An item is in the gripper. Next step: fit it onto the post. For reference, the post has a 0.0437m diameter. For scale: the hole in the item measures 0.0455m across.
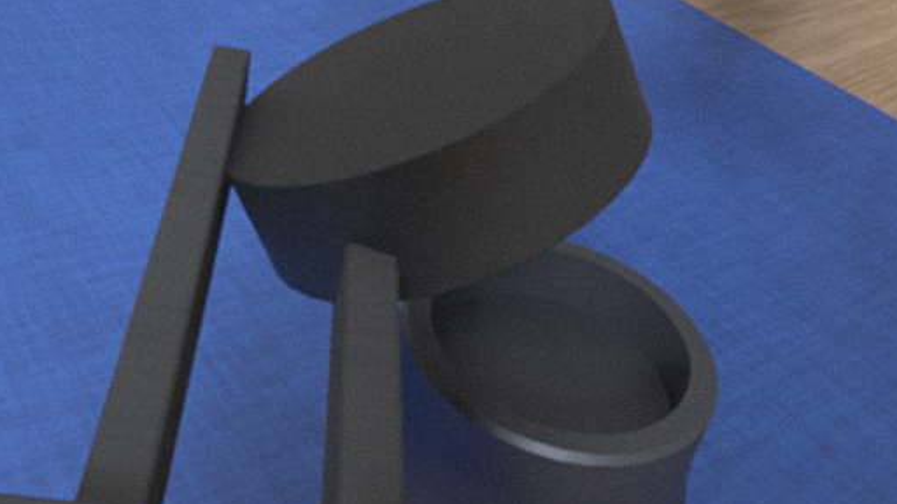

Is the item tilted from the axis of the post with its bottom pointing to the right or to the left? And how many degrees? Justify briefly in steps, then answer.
Bottom at (454, 178)
10 mm back along its center line: (425, 110)
If it were straight, that would be at (470, 111)
The difference has a component of 43.7 px to the left
At about 8.21 px/mm, that's 43.7 / 8.21 = 5.3 mm
Its top leans asin(5.3 / 10) = 32° that way, so its bottom points to the right
So: Right, 32°

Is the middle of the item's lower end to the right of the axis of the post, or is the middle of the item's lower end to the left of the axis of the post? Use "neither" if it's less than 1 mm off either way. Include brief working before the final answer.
Bottom at (454, 178), post at (559, 330)
Gap along the axis ≈ 22.3 mm
Pushed straight on, it lands at (423, 311)
Its miss has a component of 136.0 px to the left
Scale that way ≈ 7.46 px/mm
Offset = 136.0 / 7.46 = 18.2 mm
So: Left

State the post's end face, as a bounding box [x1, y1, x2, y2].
[408, 234, 713, 454]

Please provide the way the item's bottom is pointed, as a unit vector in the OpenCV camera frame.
[0.38, 0.87, 0.32]
